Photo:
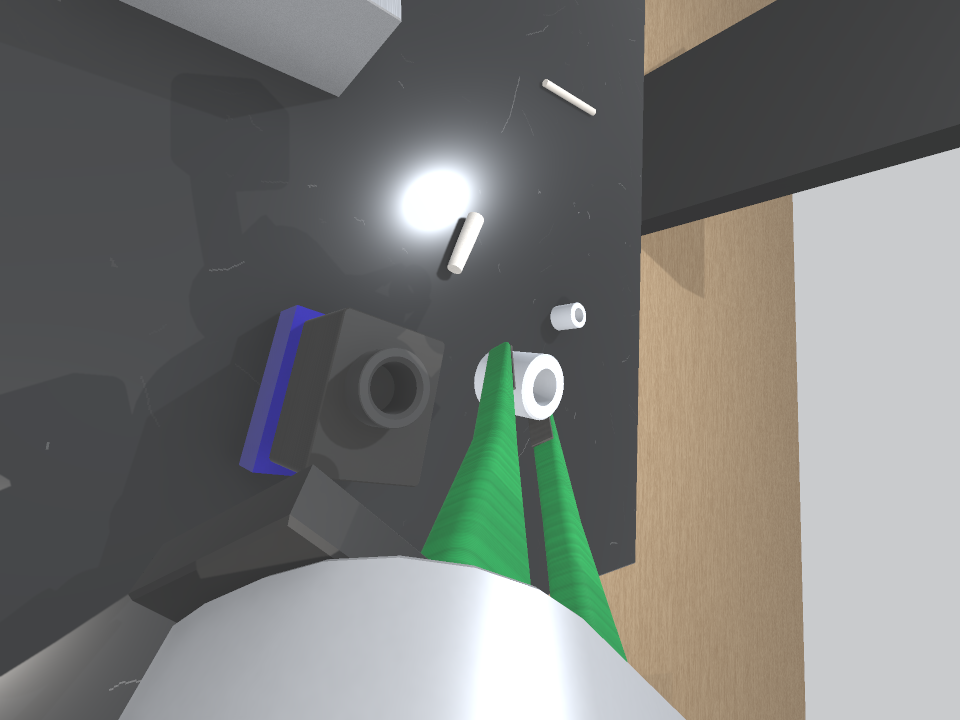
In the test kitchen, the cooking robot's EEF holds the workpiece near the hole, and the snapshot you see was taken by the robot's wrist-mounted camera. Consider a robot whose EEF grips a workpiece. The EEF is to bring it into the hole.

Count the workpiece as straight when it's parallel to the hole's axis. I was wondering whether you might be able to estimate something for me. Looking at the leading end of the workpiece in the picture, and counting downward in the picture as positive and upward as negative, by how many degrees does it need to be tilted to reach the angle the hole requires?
+7°
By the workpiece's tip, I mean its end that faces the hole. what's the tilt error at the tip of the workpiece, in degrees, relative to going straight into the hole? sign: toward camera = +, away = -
+2°
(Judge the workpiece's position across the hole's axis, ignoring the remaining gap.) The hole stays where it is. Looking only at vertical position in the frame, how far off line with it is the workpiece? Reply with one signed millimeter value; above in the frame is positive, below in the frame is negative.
+3 mm
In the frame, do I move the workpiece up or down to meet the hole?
down
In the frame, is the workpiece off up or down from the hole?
up
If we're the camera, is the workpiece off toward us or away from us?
away from us
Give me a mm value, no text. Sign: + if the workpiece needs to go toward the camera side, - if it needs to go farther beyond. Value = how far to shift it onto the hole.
16
